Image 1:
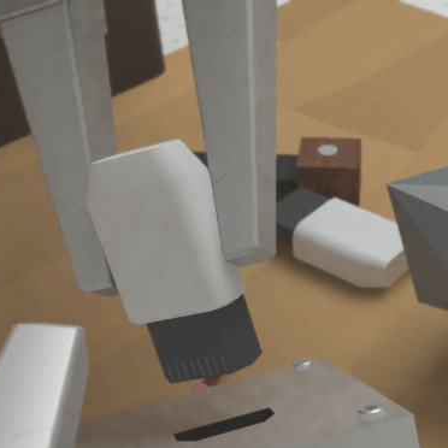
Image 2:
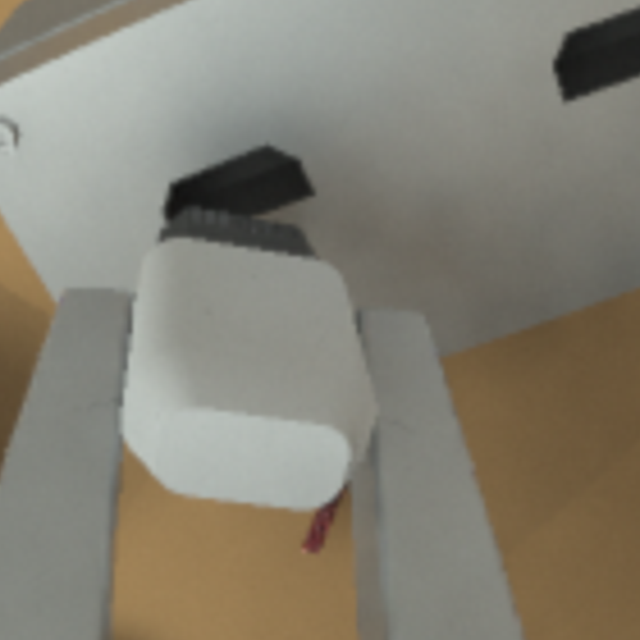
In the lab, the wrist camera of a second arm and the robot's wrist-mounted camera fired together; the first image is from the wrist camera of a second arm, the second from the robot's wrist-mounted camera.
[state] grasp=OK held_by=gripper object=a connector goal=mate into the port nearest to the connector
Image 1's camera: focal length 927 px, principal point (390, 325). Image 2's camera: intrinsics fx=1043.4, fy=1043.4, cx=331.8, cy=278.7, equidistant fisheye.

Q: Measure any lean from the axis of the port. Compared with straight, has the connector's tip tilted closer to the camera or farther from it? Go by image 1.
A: Farther from the camera.
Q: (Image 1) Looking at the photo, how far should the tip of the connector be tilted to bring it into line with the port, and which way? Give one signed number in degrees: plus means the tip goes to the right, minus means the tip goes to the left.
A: -5°
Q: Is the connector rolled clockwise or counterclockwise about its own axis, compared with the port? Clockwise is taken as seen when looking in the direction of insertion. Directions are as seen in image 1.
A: Clockwise
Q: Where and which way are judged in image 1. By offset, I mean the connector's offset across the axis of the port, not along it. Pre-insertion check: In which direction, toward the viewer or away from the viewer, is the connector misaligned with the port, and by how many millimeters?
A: Away from the viewer, 2 mm
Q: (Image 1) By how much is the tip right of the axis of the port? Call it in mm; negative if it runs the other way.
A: 0
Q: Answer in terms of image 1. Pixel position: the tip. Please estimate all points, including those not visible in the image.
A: (210, 370)
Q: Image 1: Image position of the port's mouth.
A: (226, 425)
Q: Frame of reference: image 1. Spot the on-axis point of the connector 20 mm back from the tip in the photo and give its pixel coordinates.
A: (175, 267)
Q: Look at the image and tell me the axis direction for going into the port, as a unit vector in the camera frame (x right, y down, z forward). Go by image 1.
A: [0.18, 0.96, 0.21]
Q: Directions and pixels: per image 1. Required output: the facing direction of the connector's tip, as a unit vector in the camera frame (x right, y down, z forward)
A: [0.25, 0.92, 0.30]
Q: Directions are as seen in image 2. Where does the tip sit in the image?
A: (237, 248)
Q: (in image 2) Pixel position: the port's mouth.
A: (232, 192)
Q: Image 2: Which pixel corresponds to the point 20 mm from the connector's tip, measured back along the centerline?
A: (243, 333)
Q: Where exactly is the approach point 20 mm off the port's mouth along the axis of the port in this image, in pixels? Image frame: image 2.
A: (224, 279)
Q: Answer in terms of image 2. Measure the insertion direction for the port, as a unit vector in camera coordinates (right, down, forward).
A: [-0.04, -0.52, 0.85]
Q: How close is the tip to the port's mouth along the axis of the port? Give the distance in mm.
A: 10 mm
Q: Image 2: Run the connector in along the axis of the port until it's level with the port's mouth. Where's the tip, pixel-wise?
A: (241, 206)
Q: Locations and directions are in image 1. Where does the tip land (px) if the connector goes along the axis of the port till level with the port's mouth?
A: (223, 423)
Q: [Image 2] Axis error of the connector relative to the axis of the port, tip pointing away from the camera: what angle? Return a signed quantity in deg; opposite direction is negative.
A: 6
